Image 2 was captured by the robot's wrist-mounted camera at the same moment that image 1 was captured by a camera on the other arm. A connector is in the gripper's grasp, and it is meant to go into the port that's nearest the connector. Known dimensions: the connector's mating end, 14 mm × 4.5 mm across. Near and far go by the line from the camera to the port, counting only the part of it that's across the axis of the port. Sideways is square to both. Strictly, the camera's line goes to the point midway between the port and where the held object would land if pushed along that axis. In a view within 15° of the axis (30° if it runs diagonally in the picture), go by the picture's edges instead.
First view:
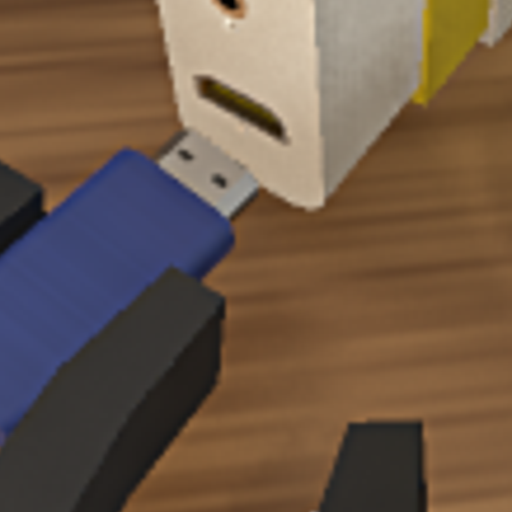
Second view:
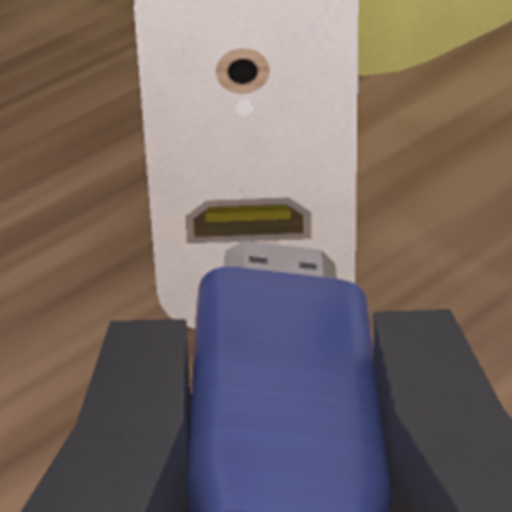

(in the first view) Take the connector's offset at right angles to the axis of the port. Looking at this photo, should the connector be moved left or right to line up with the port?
It should be moved left.

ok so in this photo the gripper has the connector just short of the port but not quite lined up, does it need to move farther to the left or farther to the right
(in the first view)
farther to the left

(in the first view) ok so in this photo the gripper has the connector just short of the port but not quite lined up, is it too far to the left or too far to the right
too far to the right

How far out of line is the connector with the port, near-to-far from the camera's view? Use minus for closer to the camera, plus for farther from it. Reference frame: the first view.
-2.6 mm

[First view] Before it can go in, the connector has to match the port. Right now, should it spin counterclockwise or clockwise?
counterclockwise

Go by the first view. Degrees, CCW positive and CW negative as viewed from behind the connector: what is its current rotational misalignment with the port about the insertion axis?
-9.1°

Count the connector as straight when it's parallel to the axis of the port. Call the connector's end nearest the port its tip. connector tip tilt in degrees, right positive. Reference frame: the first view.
4.3

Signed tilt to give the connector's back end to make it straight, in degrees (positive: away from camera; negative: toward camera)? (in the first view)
+4.5°

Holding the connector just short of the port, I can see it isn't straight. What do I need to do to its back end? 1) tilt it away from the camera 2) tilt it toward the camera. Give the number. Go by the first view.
1
